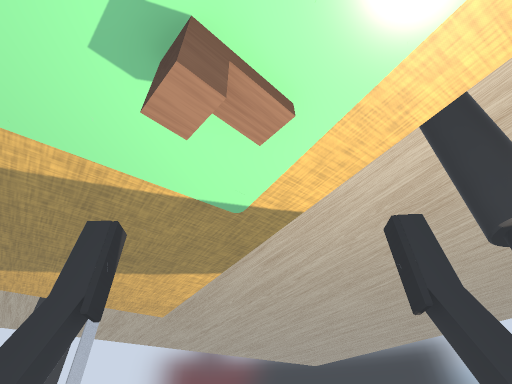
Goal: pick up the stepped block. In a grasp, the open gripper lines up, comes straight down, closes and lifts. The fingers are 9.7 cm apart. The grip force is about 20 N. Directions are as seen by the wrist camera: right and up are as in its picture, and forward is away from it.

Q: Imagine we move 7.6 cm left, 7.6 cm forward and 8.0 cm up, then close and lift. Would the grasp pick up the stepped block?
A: No.

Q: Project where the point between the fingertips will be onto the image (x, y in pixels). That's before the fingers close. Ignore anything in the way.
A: (134, 82)

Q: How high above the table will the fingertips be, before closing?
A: 4.2 cm
